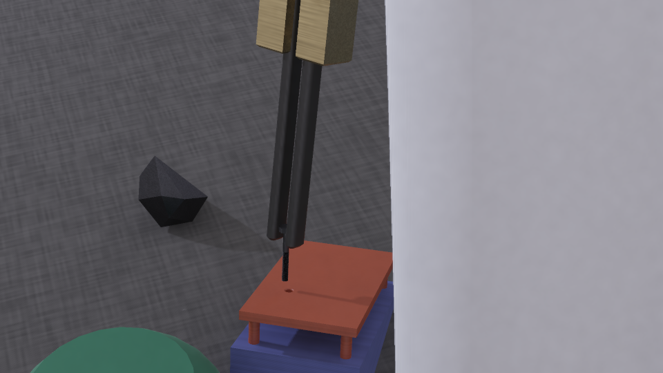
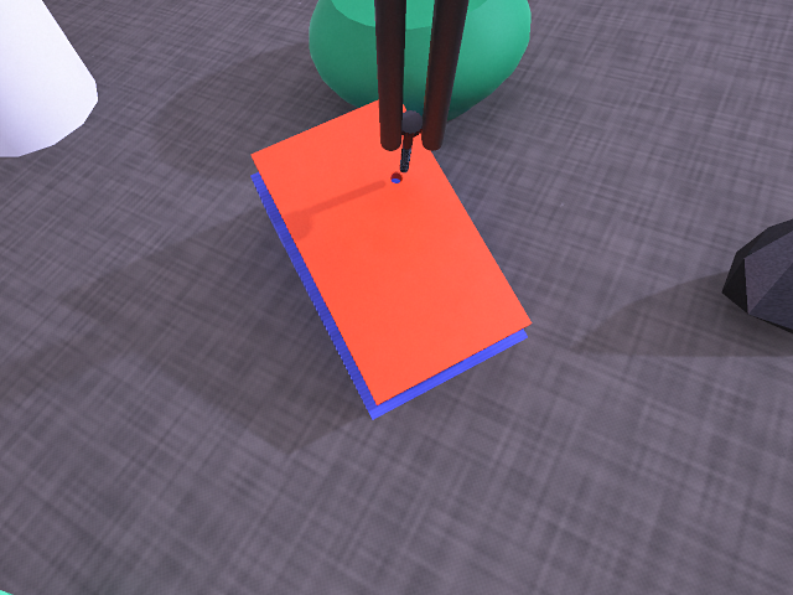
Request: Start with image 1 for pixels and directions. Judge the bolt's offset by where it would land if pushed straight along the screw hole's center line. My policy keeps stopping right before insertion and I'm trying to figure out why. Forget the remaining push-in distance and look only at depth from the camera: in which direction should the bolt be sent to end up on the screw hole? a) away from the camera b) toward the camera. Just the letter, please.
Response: b

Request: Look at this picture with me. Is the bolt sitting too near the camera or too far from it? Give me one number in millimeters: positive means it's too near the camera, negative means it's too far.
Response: -1.0 mm

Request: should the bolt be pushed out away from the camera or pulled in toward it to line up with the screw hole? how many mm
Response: pulled in toward the camera, 1.0 mm

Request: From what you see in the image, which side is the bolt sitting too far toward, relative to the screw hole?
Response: The left

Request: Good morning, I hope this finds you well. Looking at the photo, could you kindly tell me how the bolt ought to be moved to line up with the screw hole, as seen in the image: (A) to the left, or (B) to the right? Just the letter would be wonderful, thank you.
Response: B

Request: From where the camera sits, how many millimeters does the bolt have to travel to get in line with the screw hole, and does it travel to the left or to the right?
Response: 2.1 mm, to the right
